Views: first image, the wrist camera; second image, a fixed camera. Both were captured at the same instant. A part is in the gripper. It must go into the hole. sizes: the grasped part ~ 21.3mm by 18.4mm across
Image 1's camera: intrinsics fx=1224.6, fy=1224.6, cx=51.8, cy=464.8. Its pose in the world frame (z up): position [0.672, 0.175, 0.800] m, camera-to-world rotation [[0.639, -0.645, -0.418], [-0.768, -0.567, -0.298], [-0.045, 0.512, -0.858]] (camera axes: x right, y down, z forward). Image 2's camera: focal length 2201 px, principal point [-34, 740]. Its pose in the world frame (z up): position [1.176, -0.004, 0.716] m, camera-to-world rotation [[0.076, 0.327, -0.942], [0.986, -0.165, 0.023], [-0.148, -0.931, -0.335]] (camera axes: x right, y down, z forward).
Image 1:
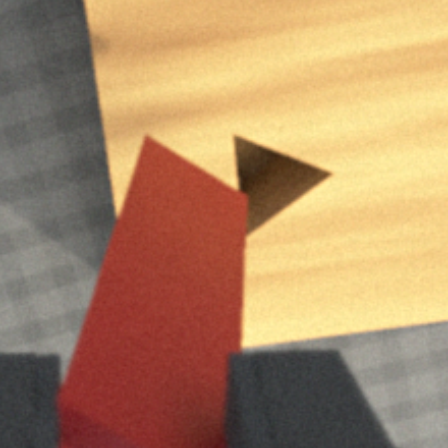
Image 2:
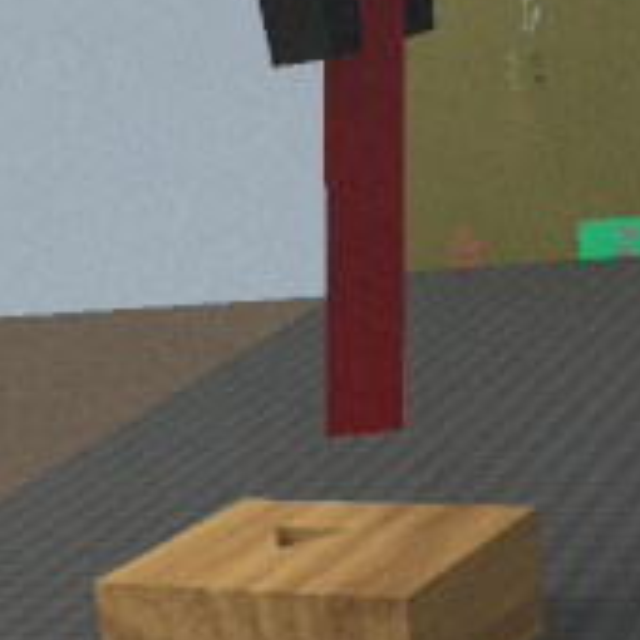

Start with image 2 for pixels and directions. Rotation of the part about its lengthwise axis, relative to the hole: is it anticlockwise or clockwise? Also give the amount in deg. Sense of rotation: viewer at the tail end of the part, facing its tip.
Clockwise, 9°
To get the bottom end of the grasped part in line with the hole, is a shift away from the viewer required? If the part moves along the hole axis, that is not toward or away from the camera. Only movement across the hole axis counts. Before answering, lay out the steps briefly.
Image 2: tip at [354, 430], hole at [301, 535]
Image 1: tip at [178, 194], hole at [269, 183]
Let g be the gap along the axis, d the offset away from image 2's camera, and s the offset to the right in image 2
s ≈ 15.9 mm
In image 2 it looks 25.1 mm out along the axis: 0.96 g + 0.27 d = 25.1
In image 1 it looks -15.7 mm across the axis (right is positive): -0.96 d - 0.26 s = -15.7
Solving: g = 22.8 mm, d = 12.0 mm
Final answer: No
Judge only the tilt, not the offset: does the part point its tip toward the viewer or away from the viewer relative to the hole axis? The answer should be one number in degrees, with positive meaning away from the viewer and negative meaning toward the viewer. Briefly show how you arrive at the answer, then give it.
If it were straight, the part would be seen about 77° from end-on
It's seen about 81° from end-on
Its tail end leans 81 - 77 = 4° away from the viewer, so its tip points toward the viewer
Final answer: -4
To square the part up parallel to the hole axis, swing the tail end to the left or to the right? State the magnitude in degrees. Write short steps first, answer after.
Tip at [354, 430]
50 mm back along its center line: [354, 230]
If it were straight, that would be at [336, 233]
The difference has a component of 17.8 px to the right
At about 4.08 px/mm, that's 17.8 / 4.08 = 4.4 mm
Its tail end leans asin(4.4 / 50) = 5° that way, so its tip points to the left
Final answer: Left, 5°
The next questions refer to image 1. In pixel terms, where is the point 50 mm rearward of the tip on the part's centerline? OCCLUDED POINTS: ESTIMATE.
[158, 294]
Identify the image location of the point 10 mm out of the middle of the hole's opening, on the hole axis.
[275, 199]
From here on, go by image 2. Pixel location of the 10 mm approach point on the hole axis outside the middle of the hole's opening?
[297, 497]
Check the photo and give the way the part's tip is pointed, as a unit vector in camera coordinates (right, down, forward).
[0.05, 0.96, 0.29]
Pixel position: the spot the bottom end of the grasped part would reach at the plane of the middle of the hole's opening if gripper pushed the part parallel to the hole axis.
[362, 516]
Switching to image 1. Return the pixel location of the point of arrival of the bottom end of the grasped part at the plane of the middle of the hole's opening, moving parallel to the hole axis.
[173, 156]
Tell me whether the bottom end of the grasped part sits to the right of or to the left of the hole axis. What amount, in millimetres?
Left, 16.9 mm
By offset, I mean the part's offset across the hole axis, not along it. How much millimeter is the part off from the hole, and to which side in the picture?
16.9 mm to the left
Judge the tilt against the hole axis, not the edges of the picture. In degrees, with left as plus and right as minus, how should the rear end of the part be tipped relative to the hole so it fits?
-5°
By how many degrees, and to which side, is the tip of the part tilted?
5° to the right
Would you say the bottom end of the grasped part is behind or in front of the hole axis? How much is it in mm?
In front, 10.5 mm
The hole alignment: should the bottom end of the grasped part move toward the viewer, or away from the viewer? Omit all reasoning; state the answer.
Away
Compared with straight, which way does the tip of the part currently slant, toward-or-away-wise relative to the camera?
Away from the camera
